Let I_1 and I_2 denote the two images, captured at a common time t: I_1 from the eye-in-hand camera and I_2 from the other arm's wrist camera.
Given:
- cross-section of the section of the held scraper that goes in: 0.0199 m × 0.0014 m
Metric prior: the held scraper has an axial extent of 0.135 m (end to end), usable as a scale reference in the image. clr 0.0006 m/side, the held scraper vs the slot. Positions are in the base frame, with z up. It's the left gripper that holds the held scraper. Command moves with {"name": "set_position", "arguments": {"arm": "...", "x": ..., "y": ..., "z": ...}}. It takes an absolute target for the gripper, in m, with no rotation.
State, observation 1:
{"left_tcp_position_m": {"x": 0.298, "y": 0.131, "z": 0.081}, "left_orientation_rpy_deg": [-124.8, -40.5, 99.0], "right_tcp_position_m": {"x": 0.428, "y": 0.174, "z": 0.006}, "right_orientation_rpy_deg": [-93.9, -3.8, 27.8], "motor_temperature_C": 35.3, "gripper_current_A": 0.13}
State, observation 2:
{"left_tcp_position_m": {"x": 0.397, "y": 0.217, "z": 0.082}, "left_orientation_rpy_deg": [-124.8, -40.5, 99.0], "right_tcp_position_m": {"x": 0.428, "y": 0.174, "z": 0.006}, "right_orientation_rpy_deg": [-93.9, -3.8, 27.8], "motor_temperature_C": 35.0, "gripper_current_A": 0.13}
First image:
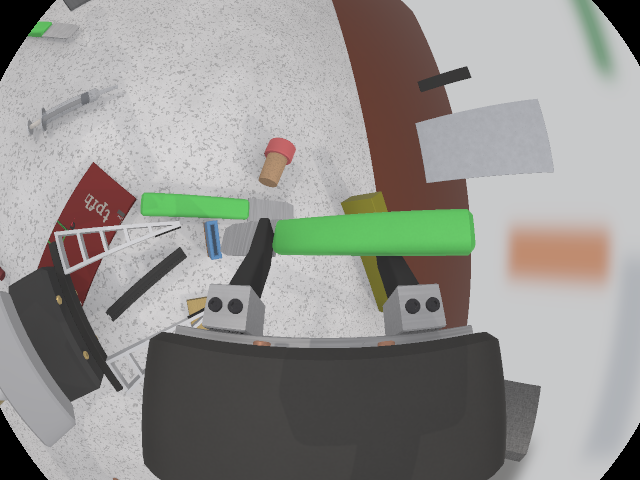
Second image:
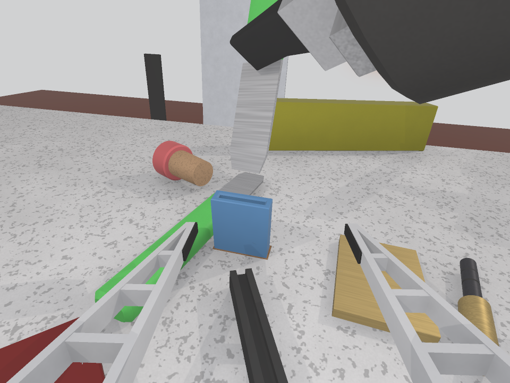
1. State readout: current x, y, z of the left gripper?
{"x": 0.397, "y": 0.217, "z": 0.082}
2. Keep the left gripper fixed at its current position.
{"name": "set_position", "arguments": {"arm": "left", "x": 0.397, "y": 0.217, "z": 0.082}}
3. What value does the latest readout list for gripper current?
0.13 A
